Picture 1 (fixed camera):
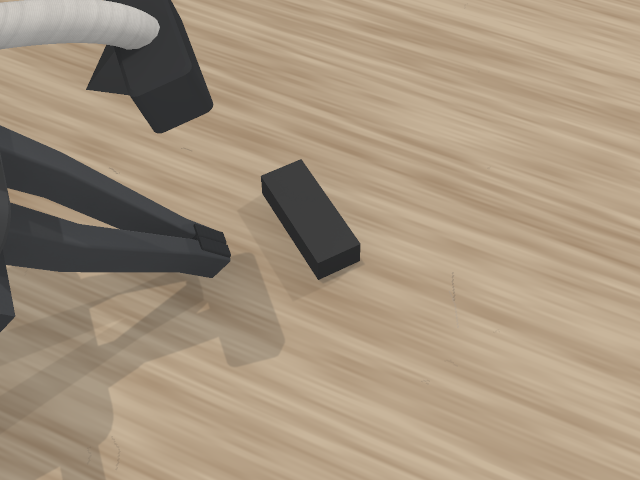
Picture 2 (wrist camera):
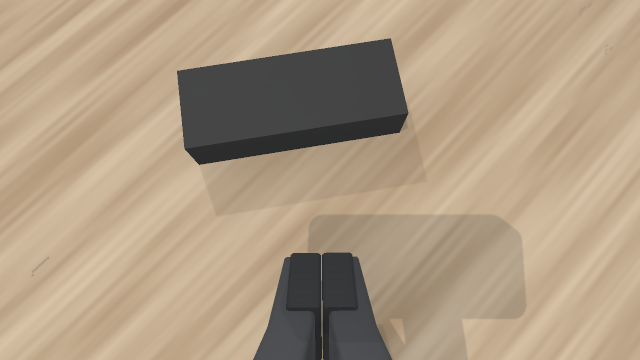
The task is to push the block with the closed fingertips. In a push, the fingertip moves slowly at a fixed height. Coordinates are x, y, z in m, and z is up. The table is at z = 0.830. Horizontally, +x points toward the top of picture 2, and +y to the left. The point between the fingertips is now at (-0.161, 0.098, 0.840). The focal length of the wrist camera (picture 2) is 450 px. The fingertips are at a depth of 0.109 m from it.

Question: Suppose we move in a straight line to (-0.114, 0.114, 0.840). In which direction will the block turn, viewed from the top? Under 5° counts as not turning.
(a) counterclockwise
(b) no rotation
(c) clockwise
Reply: c
